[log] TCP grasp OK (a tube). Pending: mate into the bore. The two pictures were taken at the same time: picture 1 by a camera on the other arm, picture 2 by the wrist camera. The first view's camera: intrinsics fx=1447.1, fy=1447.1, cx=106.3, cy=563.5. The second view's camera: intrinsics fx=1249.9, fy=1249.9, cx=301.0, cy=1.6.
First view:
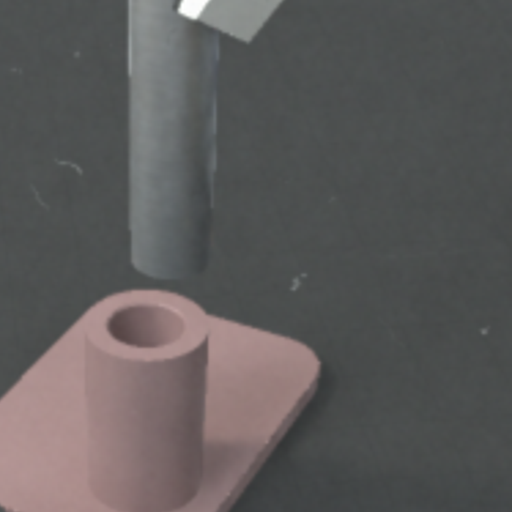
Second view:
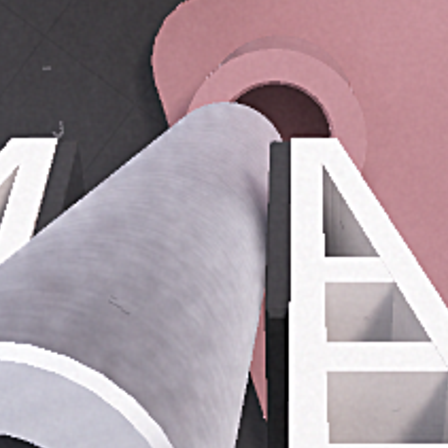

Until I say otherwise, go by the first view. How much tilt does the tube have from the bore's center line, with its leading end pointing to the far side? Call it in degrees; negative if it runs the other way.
2
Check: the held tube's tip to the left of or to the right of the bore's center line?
Right
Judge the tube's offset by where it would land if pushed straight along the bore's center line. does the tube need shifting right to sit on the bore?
no
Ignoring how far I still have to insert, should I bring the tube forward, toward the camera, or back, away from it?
I should bring it back.
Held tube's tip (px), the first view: (171, 256)
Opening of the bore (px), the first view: (146, 324)
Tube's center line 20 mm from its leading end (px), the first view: (172, 164)
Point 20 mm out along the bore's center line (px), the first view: (147, 239)
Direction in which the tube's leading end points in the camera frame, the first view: [0.02, 0.71, 0.71]
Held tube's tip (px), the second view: (224, 164)
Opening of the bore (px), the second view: (274, 140)
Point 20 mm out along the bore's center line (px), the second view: (271, 161)
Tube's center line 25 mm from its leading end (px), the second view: (207, 193)
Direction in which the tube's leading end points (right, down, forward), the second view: [0.01, 0.01, 1.00]
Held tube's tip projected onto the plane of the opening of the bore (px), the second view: (232, 144)
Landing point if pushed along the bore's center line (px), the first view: (169, 334)
